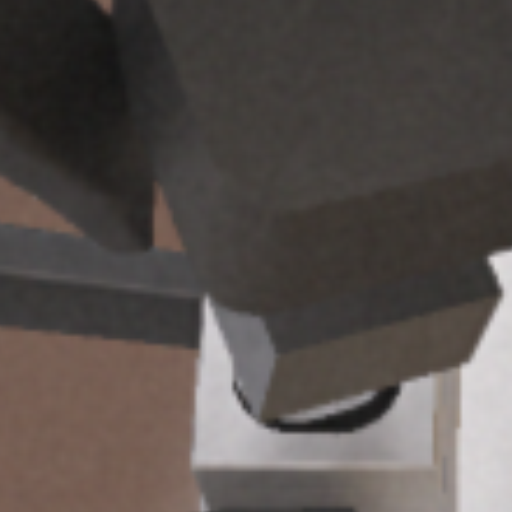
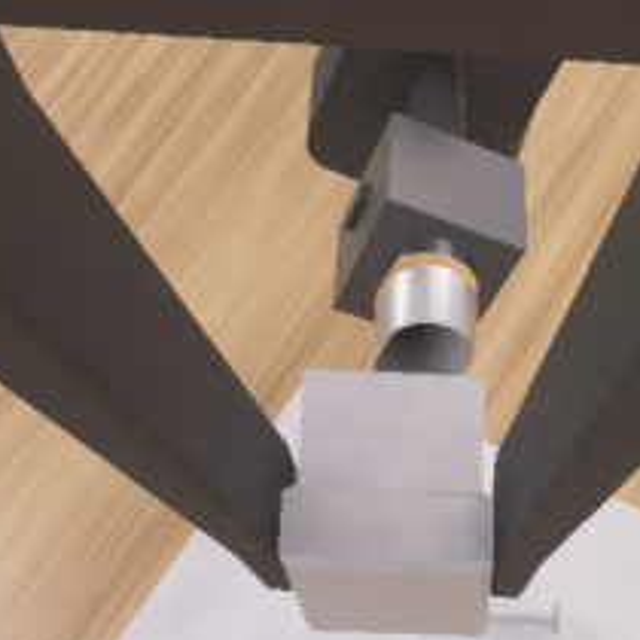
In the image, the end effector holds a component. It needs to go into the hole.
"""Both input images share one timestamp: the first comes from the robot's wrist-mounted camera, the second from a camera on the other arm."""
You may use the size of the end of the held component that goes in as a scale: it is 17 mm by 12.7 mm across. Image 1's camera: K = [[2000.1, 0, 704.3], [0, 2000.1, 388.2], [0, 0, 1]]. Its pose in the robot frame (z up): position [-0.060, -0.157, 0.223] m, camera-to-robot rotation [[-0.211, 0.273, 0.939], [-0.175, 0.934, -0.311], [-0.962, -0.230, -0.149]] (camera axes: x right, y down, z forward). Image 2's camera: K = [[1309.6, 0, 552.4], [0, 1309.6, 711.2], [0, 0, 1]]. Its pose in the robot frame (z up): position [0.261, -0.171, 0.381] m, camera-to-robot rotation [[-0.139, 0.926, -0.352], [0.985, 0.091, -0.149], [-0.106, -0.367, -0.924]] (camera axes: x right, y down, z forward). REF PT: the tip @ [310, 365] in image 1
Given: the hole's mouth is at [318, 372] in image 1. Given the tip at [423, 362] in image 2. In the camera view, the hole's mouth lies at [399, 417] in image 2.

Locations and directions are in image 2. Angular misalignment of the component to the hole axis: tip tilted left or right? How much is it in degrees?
0°
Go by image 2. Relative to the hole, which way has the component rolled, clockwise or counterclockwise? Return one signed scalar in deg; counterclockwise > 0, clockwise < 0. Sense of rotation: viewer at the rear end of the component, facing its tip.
23
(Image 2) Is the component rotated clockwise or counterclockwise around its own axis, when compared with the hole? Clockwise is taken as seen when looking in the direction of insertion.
counterclockwise
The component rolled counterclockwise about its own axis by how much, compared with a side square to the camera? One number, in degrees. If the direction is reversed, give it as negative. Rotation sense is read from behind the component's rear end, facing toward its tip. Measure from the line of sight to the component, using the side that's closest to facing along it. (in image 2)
21
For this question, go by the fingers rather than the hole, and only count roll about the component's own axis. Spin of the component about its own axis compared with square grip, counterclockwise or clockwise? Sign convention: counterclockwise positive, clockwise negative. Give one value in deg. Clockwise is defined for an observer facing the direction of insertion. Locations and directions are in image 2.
23
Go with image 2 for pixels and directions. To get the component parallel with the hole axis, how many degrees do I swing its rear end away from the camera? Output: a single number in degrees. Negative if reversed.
-13
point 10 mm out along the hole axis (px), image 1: [309, 335]
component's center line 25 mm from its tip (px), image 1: [344, 261]
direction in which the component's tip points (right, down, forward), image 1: [-0.30, 0.40, 0.86]
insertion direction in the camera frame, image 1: [-0.08, 0.40, 0.91]
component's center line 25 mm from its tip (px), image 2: [428, 229]
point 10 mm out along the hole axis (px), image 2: [402, 351]
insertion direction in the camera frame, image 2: [-0.01, 0.98, -0.22]
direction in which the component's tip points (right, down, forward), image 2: [0.01, 0.90, -0.44]
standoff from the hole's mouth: 8 mm
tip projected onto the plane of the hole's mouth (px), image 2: [421, 418]
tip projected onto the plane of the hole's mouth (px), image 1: [318, 396]
